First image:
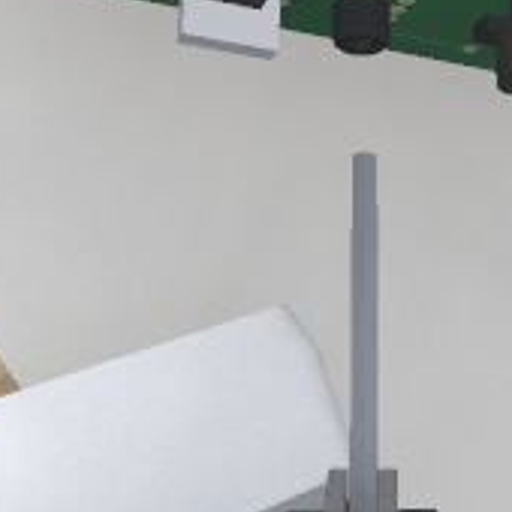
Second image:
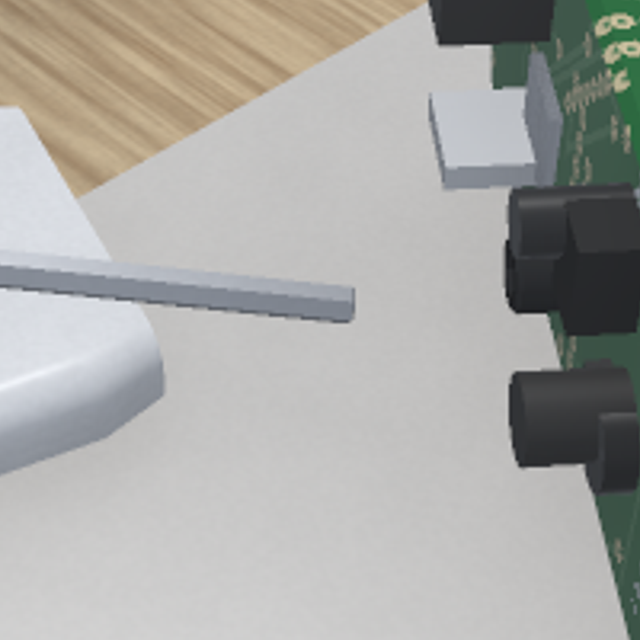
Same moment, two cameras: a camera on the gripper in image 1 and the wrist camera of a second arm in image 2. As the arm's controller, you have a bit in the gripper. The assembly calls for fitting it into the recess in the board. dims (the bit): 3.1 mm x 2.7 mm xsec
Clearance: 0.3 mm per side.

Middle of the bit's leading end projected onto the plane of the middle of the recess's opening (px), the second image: (510, 297)

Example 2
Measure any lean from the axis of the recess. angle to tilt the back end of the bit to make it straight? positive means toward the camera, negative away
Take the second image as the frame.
-4°

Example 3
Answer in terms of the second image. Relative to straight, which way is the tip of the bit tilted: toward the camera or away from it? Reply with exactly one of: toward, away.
away
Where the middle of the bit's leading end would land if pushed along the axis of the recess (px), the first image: (365, 52)
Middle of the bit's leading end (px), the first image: (364, 157)
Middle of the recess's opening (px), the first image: (361, 45)
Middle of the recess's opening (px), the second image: (509, 274)
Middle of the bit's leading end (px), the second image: (352, 305)

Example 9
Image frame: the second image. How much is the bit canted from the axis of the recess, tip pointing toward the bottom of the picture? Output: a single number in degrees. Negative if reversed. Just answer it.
9

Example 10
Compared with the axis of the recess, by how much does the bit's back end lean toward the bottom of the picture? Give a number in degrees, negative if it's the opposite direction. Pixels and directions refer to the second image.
-9
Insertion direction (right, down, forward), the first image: [0.00, -0.98, 0.22]
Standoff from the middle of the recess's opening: 12.4 mm
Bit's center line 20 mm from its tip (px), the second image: (94, 278)
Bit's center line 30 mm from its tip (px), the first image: (364, 433)
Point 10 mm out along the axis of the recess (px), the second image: (382, 281)
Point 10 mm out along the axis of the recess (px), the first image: (360, 131)

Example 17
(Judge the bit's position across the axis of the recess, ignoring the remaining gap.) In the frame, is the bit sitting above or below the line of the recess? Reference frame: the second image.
Below

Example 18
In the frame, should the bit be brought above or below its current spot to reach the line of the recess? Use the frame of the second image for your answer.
Above

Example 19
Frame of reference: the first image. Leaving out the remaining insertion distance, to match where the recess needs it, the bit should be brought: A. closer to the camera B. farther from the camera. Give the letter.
A
